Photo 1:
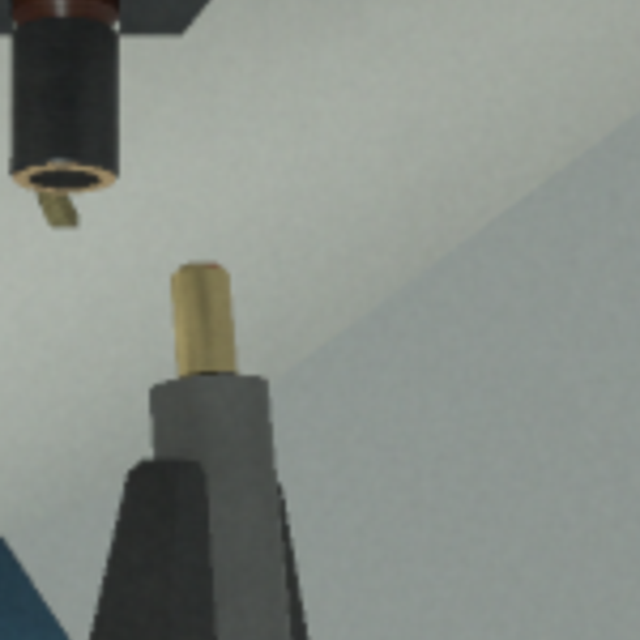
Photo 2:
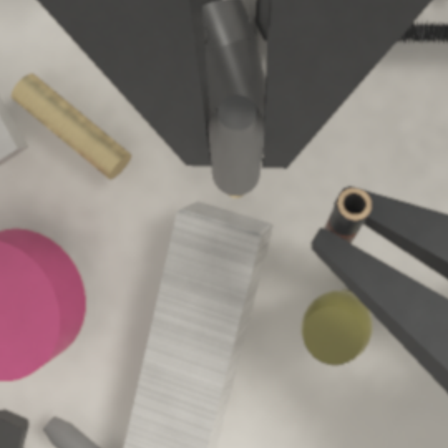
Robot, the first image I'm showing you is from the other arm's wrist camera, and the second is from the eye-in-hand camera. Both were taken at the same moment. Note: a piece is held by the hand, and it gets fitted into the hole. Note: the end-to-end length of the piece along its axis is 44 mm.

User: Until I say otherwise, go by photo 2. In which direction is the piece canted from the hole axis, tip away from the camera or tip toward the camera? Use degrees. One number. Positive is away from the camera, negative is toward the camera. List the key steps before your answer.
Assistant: Tip at x=235, y=188
30 mm back along its center line: x=236, y=141
If it were straight, that would be at x=240, y=133
The difference has a component of 8.5 px toward the camera
At about 4.58 px/mm, that's 8.5 / 4.58 = 1.9 mm
Its tail end leans asin(1.9 / 30) = 4° that way, so its tip points away from the camera
So: +4
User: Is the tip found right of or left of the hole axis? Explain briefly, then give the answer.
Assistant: Tip at x=235, y=188, hole at x=354, y=203
Gap along the axis ≈ 0.8 mm
Pushed straight in, it lands at x=235, y=189
Its miss has a component of 117.9 px left
Scale that way ≈ 4.17 px/mm
Offset = 117.9 / 4.17 = 28.3 mm
So: left
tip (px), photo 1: x=199, y=267
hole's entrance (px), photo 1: x=64, y=179
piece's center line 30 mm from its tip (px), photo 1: x=225, y=602
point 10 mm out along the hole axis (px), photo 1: x=63, y=304
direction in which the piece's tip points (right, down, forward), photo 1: [-0.06, -0.95, 0.30]
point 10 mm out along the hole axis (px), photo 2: x=362, y=188
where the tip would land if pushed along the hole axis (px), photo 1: x=199, y=258
